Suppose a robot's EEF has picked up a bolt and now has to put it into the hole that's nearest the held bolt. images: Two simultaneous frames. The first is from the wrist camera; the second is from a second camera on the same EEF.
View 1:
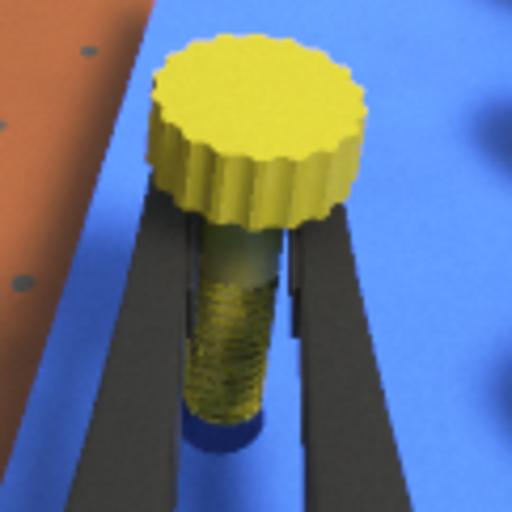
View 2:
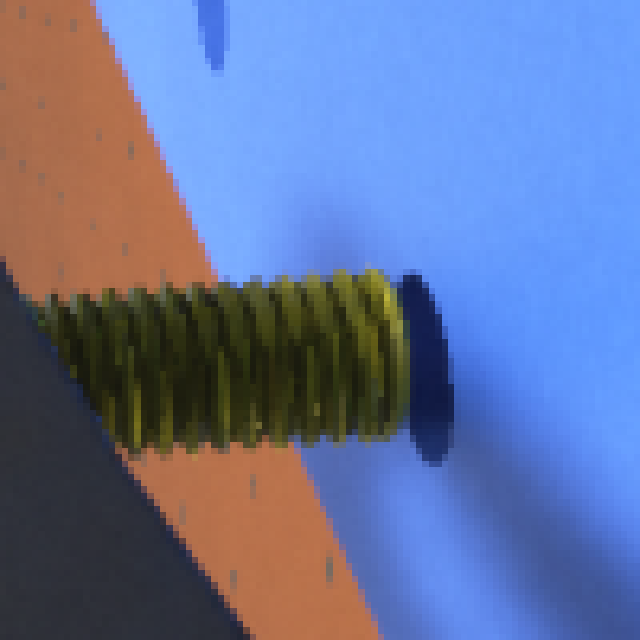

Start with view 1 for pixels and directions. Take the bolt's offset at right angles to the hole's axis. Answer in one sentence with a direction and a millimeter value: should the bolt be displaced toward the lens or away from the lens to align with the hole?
It should be displaced 1.4 mm toward the lens.
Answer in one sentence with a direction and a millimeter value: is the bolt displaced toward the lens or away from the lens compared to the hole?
It is displaced 1.4 mm away from the lens.
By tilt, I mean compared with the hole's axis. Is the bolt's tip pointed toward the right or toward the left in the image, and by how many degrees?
Toward the left, 2.9°
